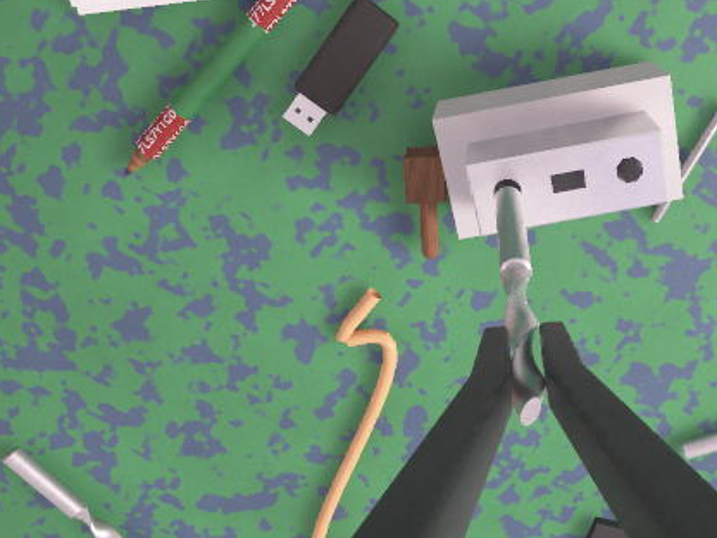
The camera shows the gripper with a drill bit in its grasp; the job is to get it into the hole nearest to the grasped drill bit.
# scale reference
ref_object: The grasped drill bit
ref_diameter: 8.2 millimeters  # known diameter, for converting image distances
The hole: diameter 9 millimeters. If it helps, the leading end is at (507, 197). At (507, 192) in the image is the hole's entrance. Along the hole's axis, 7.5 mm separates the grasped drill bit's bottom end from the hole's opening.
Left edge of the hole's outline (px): (493, 193)
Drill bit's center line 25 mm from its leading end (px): (512, 241)
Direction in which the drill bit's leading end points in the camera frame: [-0.06, -0.53, 0.85]
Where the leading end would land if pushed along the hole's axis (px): (507, 189)
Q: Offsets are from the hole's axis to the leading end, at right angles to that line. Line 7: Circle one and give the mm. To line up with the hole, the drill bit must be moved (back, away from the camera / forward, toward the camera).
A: Back, away from the camera, 1 mm
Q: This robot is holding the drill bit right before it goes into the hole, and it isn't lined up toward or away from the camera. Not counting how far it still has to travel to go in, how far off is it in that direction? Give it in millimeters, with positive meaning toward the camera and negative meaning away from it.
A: +1 mm
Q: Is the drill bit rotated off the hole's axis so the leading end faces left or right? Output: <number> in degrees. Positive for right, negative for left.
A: -1
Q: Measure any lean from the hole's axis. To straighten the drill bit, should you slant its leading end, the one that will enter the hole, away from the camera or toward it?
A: away
